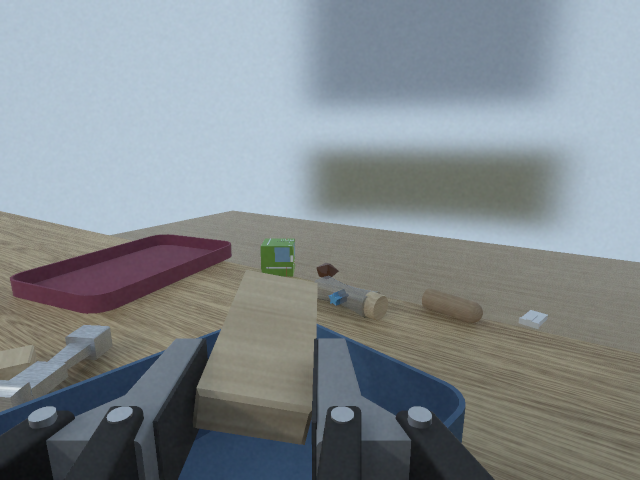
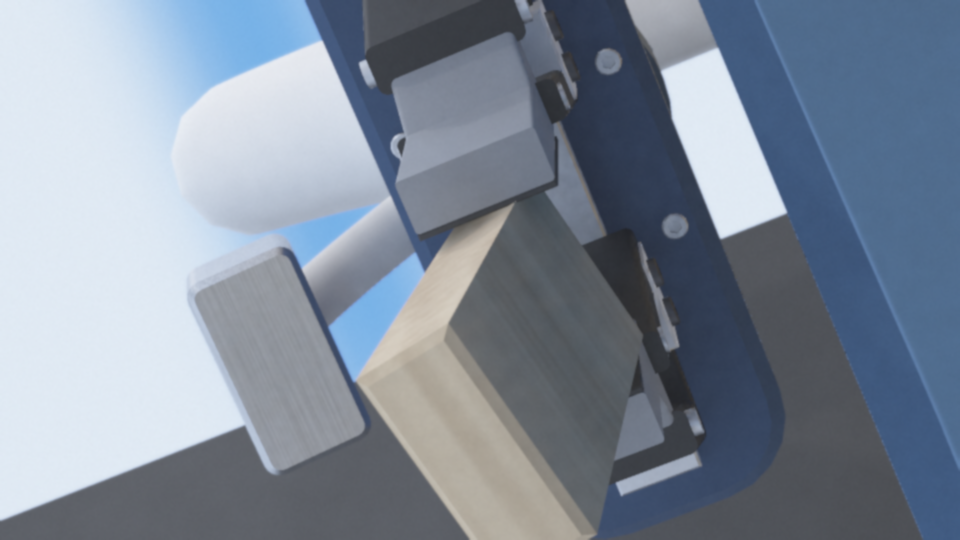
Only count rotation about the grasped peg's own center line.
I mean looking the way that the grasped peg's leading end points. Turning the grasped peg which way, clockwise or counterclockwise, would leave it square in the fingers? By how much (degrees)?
counterclockwise, 12°

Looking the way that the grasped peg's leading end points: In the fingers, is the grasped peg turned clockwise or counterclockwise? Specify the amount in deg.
clockwise, 12°

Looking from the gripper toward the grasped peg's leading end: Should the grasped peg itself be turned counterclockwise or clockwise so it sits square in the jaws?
counterclockwise
